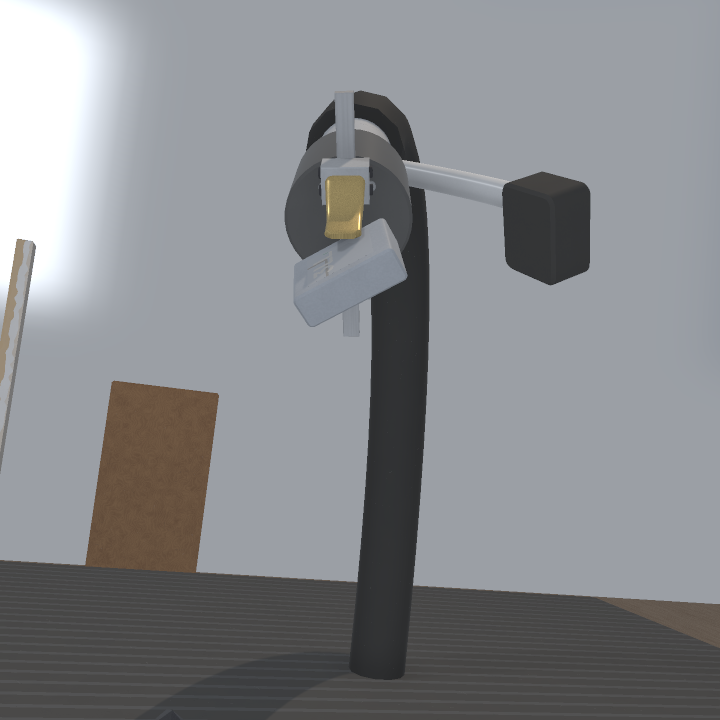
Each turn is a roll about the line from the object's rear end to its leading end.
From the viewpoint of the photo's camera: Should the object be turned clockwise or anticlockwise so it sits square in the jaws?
clockwise
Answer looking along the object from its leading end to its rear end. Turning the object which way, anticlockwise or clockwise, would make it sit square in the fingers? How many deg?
clockwise, 27°
